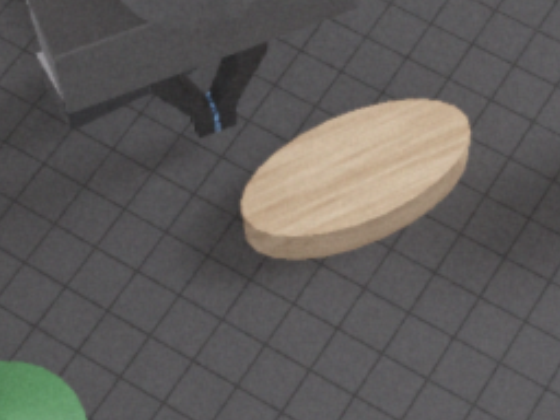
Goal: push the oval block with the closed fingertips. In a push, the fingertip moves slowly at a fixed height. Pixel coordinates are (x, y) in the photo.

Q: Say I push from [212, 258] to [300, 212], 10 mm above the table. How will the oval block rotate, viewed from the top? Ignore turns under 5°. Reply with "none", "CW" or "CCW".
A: none
